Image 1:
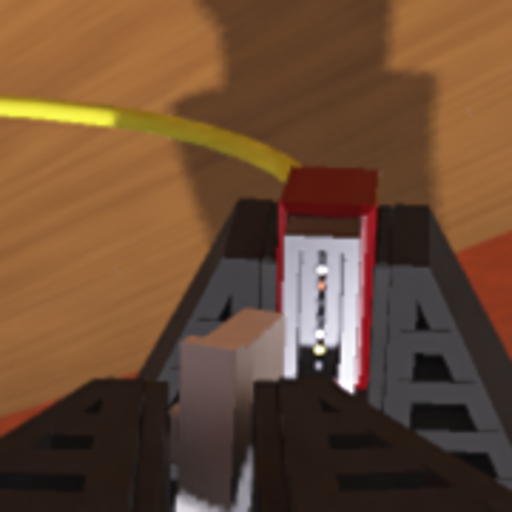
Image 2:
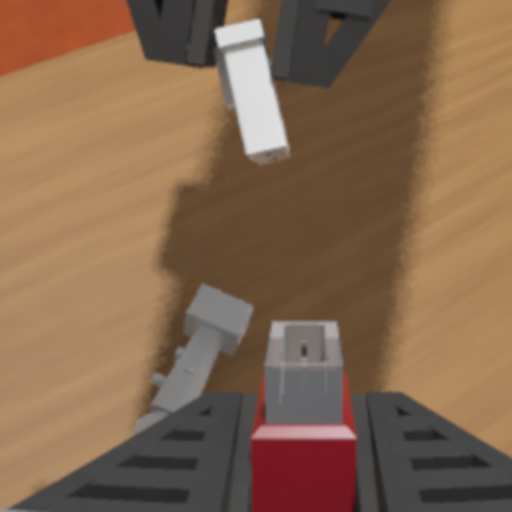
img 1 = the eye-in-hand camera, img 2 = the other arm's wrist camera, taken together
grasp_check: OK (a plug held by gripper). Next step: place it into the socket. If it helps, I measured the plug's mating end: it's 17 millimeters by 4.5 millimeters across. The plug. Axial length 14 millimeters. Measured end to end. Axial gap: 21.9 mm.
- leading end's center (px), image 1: (261, 392)
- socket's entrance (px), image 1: (319, 323)
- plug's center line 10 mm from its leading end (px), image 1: (224, 428)
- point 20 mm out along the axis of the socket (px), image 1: (304, 403)
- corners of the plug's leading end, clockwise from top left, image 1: (243, 306), (287, 312), (279, 475), (236, 467)
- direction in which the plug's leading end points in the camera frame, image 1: [0.37, -0.05, 0.93]
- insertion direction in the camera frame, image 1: [0.16, -0.16, 0.97]
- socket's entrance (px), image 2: (304, 341)
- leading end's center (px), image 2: (270, 157)
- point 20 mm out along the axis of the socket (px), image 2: (304, 174)
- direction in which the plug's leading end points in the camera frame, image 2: [0.22, 0.97, -0.07]
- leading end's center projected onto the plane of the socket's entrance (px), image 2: (271, 337)
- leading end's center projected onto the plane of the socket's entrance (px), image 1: (284, 306)
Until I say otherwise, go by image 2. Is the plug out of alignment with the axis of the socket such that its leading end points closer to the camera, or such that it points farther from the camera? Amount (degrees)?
closer, 6.4 degrees
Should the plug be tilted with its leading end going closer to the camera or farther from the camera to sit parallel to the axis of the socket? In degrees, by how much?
farther, 6.4 degrees
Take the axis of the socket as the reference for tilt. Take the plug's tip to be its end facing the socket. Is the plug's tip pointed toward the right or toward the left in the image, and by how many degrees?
Toward the right, 12.8°
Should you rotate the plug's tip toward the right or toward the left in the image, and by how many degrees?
Toward the left, 12.8°
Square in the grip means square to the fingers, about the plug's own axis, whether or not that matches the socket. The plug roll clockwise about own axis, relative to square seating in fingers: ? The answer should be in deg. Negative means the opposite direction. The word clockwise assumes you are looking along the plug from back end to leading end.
2.1
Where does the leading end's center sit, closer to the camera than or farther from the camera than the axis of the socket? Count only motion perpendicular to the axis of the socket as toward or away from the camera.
farther
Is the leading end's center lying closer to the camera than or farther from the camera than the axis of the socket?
farther
